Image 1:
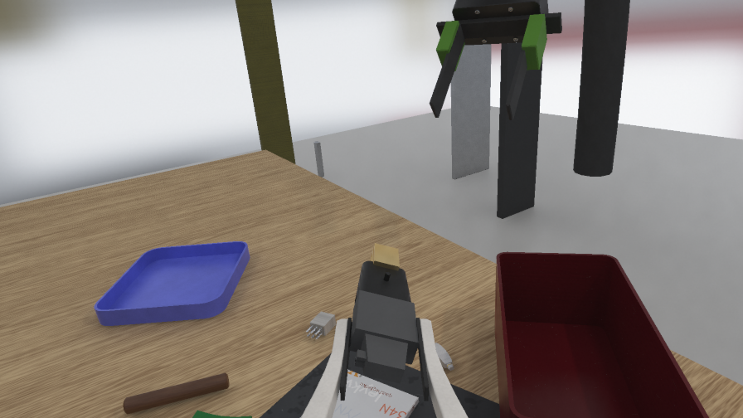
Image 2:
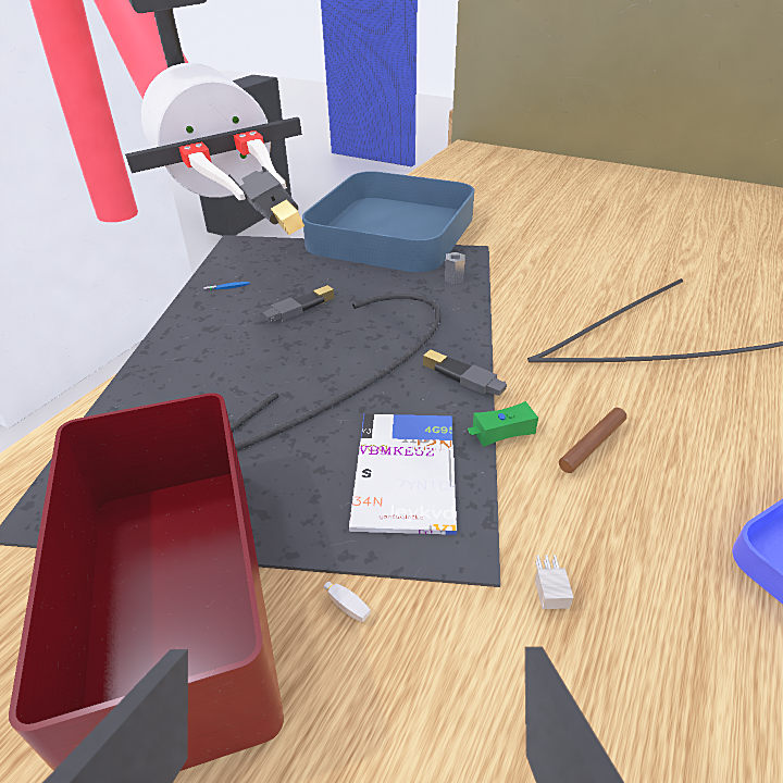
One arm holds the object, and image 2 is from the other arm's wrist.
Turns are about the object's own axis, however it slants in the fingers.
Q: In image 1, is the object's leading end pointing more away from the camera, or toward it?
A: Away
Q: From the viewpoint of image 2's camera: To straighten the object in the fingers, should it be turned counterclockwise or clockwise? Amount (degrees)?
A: Clockwise, 15°
